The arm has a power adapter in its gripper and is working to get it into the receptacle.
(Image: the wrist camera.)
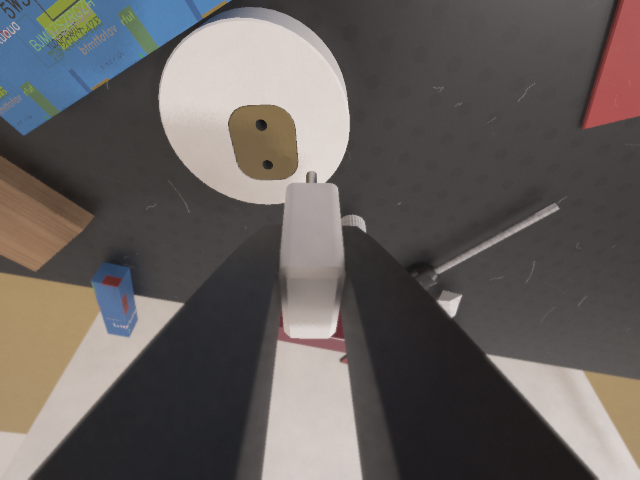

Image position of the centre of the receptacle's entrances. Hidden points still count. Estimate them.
[264, 146]

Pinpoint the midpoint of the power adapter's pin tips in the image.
[311, 193]

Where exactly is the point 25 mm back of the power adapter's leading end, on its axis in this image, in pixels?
[310, 237]

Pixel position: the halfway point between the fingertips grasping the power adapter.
[310, 244]

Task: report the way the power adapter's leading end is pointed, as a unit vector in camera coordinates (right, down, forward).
[0.01, -0.74, 0.67]

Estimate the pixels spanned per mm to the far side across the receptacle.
2.1

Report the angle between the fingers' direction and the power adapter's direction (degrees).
21 degrees

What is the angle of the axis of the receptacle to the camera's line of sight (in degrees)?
30 degrees

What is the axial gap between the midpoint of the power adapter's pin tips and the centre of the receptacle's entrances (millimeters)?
19 mm

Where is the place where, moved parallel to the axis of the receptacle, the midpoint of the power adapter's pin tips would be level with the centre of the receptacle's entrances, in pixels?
[312, 168]

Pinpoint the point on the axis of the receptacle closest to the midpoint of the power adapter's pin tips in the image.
[257, 169]

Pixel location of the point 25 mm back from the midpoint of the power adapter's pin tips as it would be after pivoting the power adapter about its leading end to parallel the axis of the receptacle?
[308, 234]

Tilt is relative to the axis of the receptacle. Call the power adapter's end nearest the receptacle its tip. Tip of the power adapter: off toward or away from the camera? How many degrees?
Toward, 2°

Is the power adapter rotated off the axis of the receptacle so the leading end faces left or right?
left

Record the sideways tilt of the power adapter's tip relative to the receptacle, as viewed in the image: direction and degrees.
Left, 3°

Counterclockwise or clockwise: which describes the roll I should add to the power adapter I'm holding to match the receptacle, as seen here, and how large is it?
Counterclockwise, 4°.

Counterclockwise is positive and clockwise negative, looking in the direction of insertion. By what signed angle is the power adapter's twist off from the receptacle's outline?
-4°

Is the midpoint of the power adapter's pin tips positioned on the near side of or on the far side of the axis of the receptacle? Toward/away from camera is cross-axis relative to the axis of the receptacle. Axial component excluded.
far side

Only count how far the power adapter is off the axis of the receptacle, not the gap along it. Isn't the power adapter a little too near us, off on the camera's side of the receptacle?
No

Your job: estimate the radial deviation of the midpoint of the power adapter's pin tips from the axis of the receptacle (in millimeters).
24 mm
